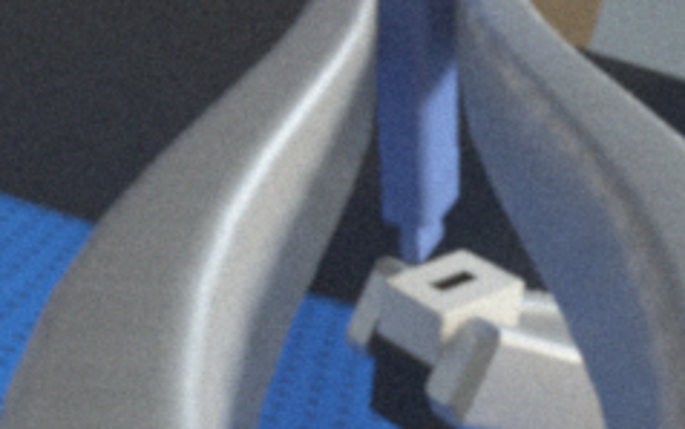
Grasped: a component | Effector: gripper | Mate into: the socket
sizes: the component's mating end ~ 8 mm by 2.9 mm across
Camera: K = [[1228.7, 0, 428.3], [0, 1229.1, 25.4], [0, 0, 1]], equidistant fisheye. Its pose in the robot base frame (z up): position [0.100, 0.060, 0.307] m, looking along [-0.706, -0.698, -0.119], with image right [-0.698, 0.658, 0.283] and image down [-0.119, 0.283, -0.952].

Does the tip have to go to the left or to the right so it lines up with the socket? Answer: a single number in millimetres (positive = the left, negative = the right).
-5.4

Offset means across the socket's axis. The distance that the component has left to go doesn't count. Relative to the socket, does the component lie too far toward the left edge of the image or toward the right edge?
It lies too far toward the left edge.

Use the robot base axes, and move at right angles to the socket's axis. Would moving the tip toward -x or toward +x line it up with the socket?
-x

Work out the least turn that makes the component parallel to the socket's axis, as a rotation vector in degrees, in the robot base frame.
[0, -10, 0]

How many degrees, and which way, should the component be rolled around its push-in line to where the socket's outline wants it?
21° clockwise.

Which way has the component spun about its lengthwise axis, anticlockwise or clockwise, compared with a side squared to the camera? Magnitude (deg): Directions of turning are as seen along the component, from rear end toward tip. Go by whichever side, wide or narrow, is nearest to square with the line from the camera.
25° clockwise

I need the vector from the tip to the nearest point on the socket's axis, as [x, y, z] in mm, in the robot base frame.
[-1.5, 6.1, 0.3]

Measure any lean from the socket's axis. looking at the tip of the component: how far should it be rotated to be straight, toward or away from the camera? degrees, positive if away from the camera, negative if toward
-7°

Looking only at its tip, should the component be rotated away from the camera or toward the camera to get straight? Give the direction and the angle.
Toward the camera, 7°

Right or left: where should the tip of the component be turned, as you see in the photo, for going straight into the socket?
left

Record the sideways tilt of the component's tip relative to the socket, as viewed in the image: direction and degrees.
Right, 7°

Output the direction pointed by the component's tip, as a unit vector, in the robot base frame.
[-0.40, 0.00, -0.92]

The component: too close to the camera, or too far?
Too far

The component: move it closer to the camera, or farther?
Closer
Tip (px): [421, 248]
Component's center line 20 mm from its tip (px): [418, 131]
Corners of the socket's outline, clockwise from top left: [427, 284], [464, 269], [480, 277], [442, 293]
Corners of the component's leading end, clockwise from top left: [423, 233], [441, 237], [420, 264], [401, 260]
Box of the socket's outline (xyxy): [427, 269, 480, 293]
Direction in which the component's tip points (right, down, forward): [0.02, 0.92, 0.39]
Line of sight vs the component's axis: 56°
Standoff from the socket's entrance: 3.1 mm
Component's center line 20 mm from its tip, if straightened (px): [437, 125]
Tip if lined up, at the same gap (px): [456, 262]
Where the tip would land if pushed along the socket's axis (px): [419, 266]
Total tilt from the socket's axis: 10°
